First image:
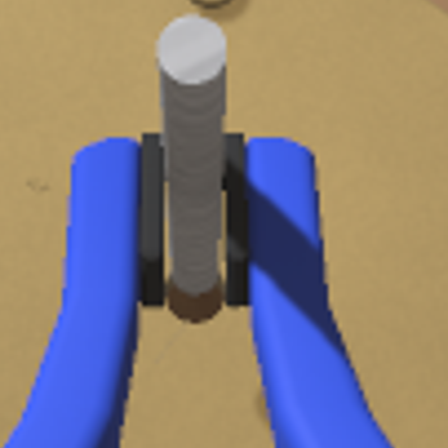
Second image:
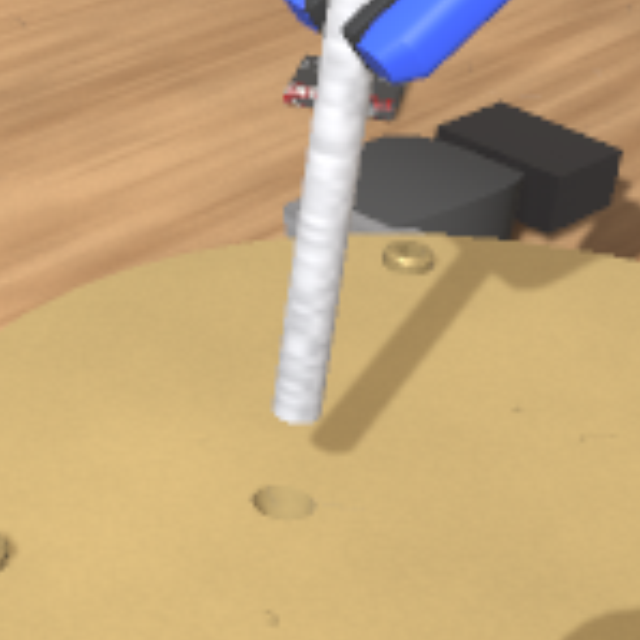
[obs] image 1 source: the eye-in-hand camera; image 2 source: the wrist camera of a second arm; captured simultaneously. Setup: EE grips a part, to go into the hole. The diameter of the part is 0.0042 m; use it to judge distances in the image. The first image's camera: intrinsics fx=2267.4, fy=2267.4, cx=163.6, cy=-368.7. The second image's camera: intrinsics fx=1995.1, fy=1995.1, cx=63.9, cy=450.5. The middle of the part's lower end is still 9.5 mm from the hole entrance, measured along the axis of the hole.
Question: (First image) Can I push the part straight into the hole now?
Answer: Yes. It's lined up and straight, so slide it straight in.
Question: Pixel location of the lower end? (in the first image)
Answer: [194, 269]
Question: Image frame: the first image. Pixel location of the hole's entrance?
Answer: [195, 291]
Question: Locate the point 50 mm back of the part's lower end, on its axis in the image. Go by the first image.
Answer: [193, 115]
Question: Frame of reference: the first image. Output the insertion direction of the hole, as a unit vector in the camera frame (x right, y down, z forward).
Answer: [0.01, 0.45, 0.89]
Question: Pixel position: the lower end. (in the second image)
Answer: [296, 411]
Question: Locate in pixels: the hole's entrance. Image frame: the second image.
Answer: [283, 502]
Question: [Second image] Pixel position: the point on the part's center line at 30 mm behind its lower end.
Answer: [344, 82]
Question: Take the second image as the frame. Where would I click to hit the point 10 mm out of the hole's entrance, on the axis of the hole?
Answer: [297, 406]
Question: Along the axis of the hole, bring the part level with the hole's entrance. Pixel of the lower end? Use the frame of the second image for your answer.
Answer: [283, 502]
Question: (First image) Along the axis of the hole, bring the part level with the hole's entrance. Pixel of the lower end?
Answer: [195, 291]
